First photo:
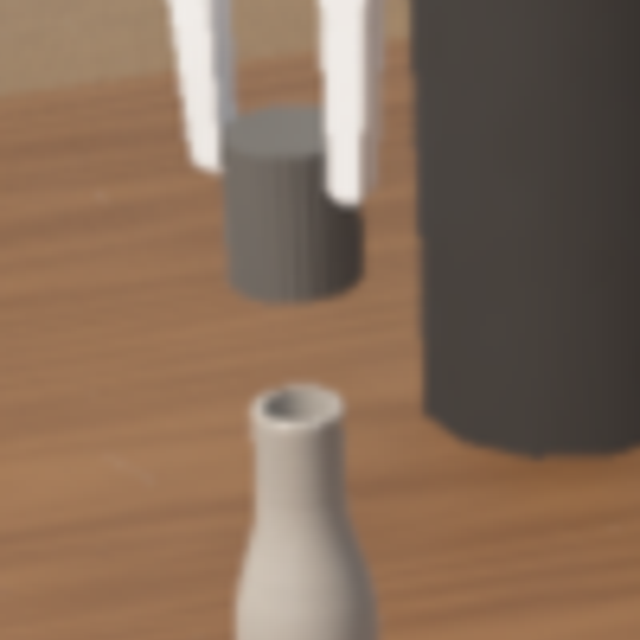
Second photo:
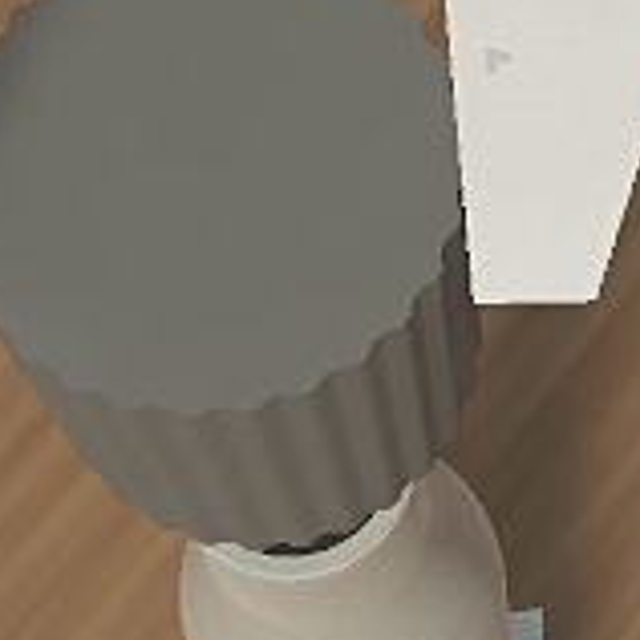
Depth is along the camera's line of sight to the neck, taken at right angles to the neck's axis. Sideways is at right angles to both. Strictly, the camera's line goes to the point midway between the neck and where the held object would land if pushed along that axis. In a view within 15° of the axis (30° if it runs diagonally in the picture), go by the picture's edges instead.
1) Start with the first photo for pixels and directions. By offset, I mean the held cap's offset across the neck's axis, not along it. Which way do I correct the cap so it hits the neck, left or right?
left

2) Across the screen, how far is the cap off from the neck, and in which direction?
0.7 mm to the right
